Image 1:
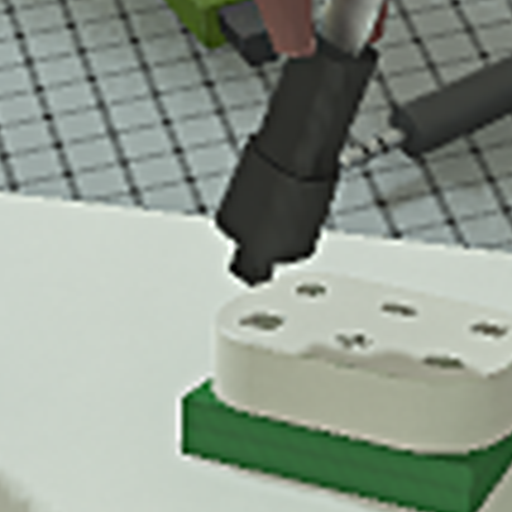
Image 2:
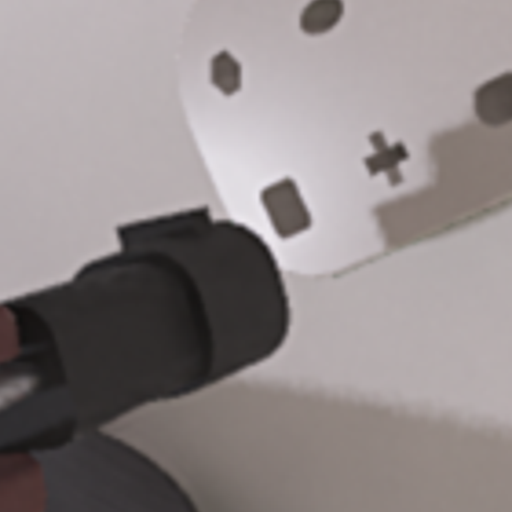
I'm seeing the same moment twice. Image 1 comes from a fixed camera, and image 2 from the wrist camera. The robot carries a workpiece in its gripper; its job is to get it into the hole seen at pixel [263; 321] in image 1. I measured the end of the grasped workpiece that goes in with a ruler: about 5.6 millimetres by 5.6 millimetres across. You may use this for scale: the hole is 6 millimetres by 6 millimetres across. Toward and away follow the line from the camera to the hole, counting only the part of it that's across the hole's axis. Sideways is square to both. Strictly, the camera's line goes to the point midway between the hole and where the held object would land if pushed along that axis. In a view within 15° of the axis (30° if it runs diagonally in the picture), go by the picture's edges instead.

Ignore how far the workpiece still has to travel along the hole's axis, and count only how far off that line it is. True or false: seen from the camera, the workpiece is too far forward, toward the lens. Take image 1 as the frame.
True
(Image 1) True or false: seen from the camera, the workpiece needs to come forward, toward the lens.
False
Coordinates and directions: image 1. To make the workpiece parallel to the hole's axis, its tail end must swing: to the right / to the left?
Left
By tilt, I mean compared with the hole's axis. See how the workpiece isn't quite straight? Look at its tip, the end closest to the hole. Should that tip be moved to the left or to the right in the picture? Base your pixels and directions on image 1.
Right
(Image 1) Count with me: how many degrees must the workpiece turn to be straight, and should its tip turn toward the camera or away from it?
10 degrees, toward the camera.
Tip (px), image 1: x=249, y=274
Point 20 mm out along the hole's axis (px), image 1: x=266, y=202
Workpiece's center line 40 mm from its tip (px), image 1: x=331, y=59
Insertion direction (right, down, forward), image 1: [-0.07, 0.92, 0.39]
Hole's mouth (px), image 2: x=285, y=208
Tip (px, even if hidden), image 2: x=248, y=281
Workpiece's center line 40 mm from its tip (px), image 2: x=28, y=372
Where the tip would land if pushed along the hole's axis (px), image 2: x=309, y=255
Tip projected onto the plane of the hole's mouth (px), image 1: x=247, y=332
